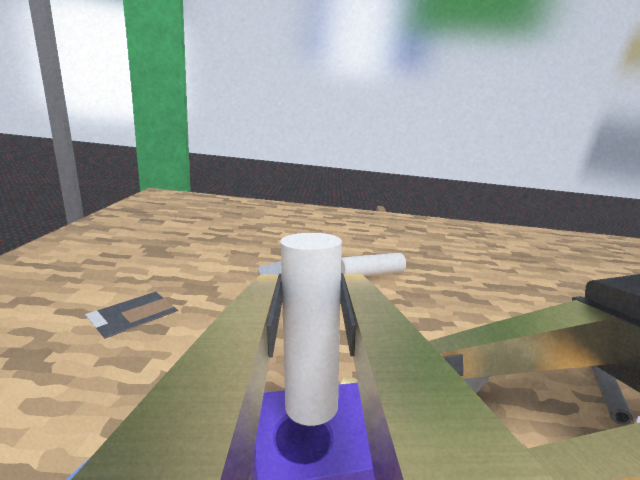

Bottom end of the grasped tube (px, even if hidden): [311, 406]
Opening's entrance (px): [303, 435]
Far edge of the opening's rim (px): [306, 412]
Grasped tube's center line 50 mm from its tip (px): [311, 294]
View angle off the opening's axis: 39°
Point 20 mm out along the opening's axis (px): [307, 398]
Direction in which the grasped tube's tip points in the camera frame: [0.00, 0.96, 0.27]
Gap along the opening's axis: 13.2 mm
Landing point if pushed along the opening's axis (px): [308, 430]
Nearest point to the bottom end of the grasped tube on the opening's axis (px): [306, 411]

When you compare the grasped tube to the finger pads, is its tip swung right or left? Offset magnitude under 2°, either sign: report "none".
none

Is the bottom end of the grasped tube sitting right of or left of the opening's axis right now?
Right

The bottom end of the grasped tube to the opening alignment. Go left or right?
Left

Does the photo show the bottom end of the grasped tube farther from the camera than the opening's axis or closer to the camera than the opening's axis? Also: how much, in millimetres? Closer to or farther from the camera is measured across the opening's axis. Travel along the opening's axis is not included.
Farther, 2.7 mm

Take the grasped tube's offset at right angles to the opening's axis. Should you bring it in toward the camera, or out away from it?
In toward the camera

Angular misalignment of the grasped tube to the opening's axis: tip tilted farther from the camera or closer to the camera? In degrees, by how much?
Closer, 5°

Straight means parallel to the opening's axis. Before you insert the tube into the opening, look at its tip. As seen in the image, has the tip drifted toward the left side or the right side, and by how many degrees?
The right side, 6 degrees

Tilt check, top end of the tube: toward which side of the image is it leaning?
Left
